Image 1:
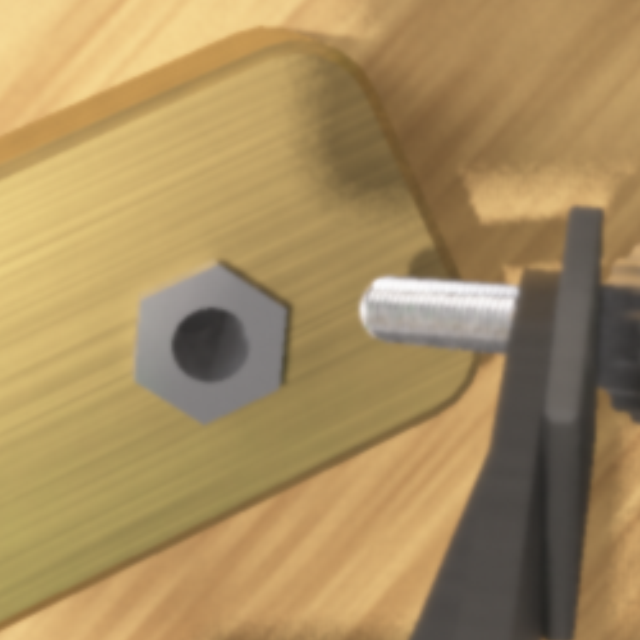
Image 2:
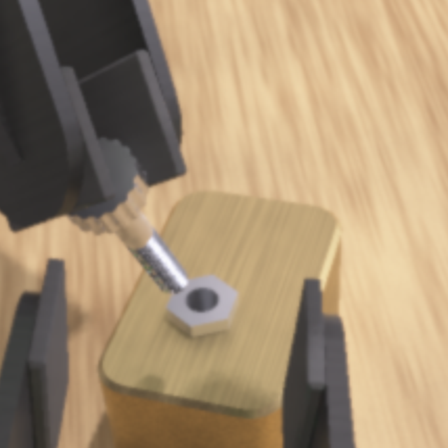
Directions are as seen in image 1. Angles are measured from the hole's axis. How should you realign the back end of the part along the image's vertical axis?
Tilt it down
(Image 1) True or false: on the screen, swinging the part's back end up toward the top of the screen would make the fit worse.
True
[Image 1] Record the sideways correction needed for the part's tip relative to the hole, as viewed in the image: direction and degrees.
Right, 24°
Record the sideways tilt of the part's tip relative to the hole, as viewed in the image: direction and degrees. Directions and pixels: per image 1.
Left, 24°
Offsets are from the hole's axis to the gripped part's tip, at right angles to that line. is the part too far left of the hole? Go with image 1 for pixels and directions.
no
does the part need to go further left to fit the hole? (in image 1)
yes
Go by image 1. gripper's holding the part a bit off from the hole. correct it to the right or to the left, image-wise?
to the left
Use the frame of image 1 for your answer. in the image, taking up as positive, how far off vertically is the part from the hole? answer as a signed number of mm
+5 mm
